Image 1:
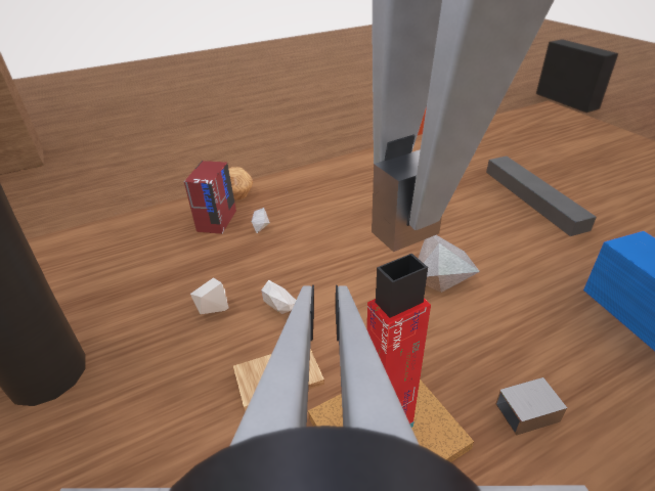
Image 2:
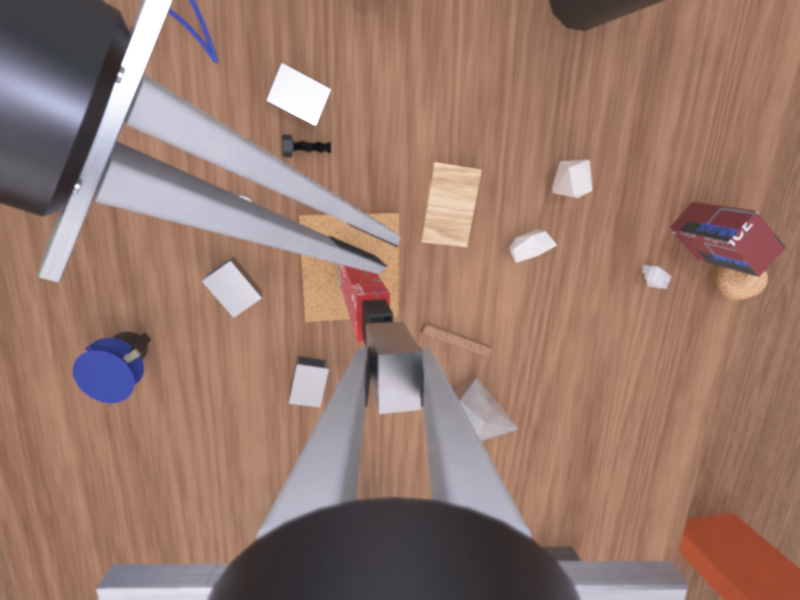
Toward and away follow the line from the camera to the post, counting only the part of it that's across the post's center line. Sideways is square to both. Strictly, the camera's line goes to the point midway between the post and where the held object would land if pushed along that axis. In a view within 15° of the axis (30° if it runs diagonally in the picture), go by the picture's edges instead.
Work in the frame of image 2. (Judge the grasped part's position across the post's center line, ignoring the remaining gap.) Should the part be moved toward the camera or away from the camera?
away from the camera
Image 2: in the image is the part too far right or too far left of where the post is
too far left
